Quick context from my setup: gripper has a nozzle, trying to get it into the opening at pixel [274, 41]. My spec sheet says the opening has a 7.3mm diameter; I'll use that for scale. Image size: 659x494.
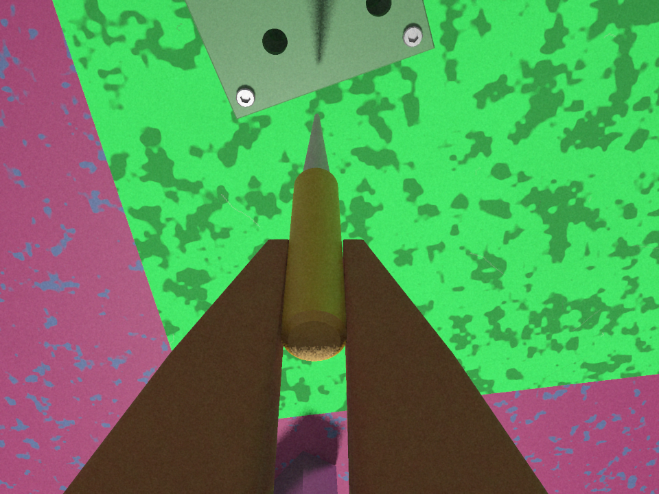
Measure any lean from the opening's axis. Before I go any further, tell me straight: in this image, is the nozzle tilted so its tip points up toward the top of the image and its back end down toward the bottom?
Yes

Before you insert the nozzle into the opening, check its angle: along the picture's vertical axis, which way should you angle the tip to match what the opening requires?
Down

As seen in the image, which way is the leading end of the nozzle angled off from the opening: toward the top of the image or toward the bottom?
top

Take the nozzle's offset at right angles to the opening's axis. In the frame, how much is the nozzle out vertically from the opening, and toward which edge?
16 mm, toward the bottom edge

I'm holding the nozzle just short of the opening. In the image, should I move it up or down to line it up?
up

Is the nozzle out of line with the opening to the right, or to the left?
right

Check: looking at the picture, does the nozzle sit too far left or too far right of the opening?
Too far right

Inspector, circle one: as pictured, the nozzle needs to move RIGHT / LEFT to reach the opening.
Left
